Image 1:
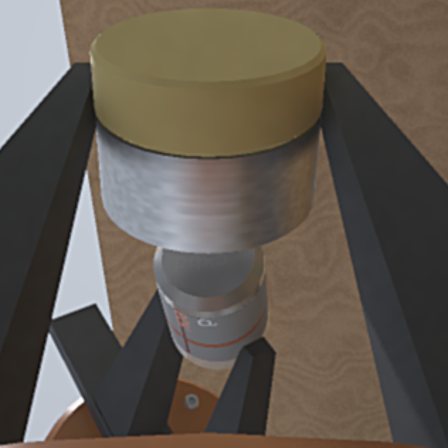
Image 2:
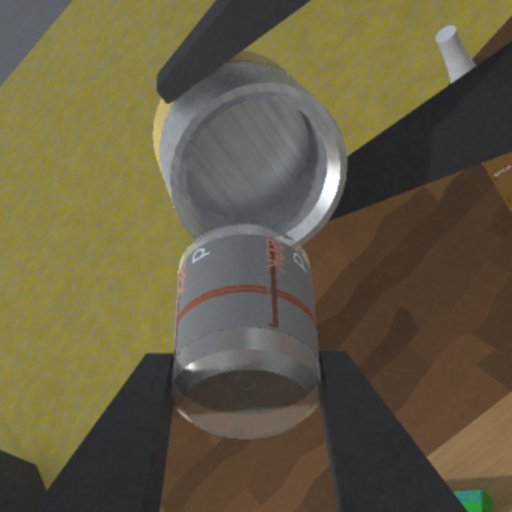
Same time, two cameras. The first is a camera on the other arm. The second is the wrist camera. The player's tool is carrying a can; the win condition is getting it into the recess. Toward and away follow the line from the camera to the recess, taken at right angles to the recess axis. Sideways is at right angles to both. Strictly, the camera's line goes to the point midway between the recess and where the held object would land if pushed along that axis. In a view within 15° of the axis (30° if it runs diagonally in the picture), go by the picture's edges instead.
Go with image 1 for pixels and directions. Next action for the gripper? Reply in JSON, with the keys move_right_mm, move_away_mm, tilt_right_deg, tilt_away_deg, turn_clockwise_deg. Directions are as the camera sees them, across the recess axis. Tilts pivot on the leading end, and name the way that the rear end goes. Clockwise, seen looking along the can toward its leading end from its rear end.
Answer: {"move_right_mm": 0.1, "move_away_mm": -10.8, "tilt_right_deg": -6, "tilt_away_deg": -19, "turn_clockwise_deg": 0}
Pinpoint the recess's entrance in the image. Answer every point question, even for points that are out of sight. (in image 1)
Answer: [208, 186]
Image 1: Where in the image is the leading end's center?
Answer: [207, 254]
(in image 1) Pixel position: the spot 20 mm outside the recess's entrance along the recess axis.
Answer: [208, 277]
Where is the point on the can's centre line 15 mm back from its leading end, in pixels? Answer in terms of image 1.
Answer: [214, 291]
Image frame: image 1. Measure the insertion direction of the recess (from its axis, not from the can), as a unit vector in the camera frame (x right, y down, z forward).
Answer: [0.00, -0.92, -0.40]
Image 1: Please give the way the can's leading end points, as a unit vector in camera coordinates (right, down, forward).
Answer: [-0.10, -0.73, -0.68]
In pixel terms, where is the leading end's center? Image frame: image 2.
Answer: [244, 266]
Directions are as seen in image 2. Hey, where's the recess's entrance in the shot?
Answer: [261, 179]
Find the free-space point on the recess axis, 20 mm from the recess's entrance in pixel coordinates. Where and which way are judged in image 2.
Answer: [289, 221]
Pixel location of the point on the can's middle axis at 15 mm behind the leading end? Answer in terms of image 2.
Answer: [245, 331]
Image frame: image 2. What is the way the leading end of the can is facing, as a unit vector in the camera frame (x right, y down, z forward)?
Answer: [-0.03, -0.81, 0.58]
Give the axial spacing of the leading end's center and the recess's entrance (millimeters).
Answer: 23.1
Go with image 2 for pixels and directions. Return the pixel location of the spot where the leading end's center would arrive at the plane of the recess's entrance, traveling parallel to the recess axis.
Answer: [218, 212]
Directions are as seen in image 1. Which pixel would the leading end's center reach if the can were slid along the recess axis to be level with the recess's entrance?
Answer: [207, 155]
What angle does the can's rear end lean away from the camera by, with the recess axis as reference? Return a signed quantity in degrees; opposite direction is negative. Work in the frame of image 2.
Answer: 9
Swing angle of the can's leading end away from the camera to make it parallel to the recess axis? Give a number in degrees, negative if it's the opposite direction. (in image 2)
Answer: 9
